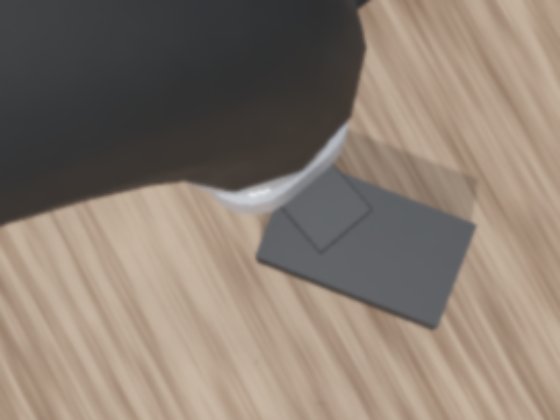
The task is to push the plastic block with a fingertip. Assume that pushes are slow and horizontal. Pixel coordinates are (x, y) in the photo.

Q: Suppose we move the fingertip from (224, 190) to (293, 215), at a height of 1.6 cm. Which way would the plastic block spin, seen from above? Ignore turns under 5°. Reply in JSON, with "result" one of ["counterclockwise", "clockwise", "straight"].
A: {"result": "straight"}
